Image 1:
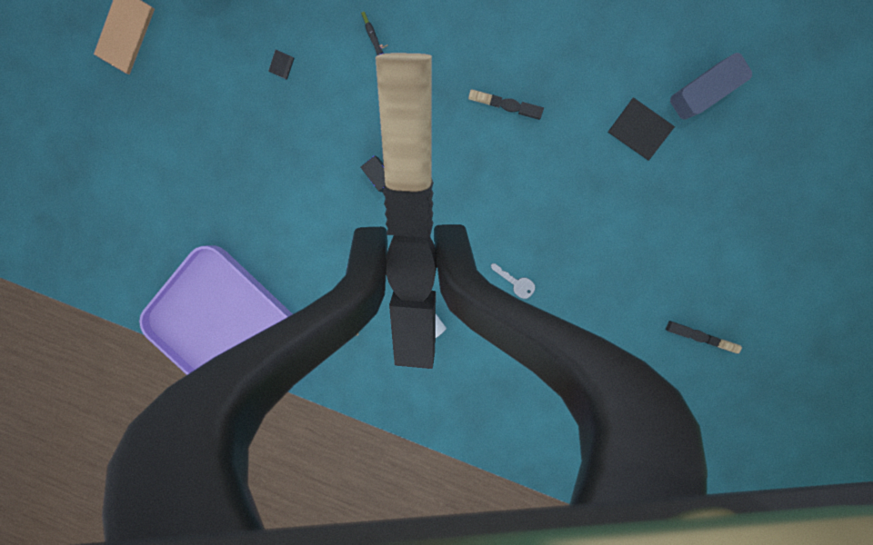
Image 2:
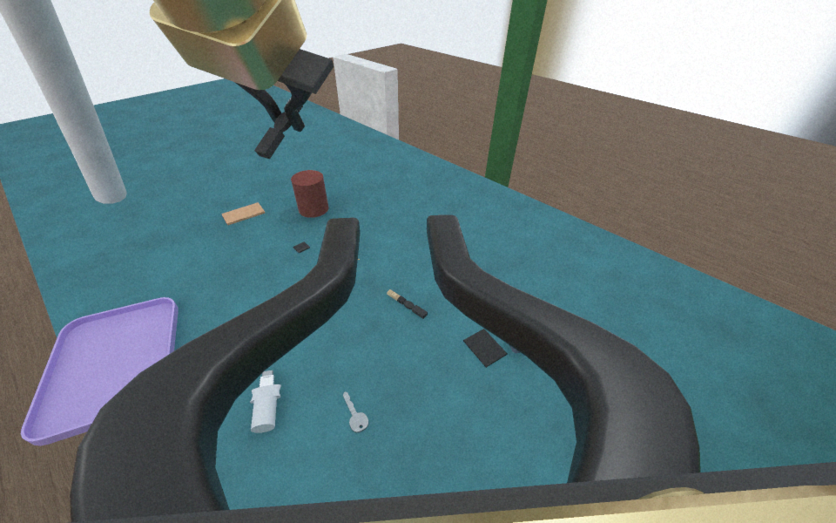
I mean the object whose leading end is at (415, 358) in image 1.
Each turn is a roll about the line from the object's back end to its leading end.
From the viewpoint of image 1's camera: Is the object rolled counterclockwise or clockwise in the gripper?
Clockwise
